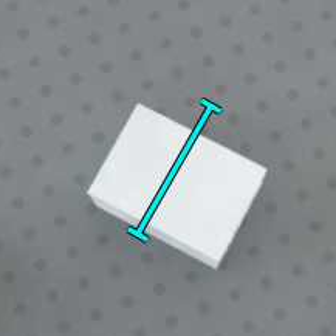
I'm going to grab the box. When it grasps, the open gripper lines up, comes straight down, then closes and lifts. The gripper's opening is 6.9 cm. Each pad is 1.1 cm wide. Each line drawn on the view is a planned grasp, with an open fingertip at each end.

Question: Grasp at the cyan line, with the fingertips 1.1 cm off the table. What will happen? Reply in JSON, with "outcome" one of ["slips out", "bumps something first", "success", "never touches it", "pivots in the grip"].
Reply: {"outcome": "success"}
